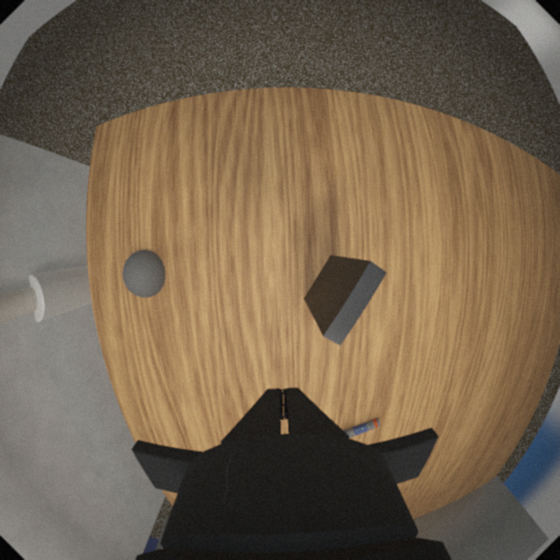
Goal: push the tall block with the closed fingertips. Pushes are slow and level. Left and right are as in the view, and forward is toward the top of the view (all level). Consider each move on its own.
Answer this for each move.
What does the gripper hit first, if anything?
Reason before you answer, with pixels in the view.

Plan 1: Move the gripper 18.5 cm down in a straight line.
Path of the gripper's tip: [282, 392] to [279, 304]
Height above the table: 17.8 cm to -0.7 cm
After 10.4 cm, the body of the gripper hits the tall block at [340, 345].
Answer: The tall block

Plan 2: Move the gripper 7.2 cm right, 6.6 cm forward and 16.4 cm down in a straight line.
Path of the gripper's tip: [282, 392] to [342, 251]
Height above the table: 17.8 cm to 1.4 cm
After 7.0 cm, a finger hits the tall block at [332, 322].
Answer: The tall block

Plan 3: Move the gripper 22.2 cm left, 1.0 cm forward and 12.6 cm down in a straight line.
Path of the gripper's tip: [282, 392] to [99, 304]
Height above the table: 17.8 cm to 5.2 cm
Nothing is in the way.
Answer: Nothing

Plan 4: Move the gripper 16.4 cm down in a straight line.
Path of the gripper's tip: [282, 392] to [279, 309]
Height above the table: 17.8 cm to 1.4 cm
After 10.3 cm, the body of the gripper hits the tall block at [340, 345].
Answer: The tall block
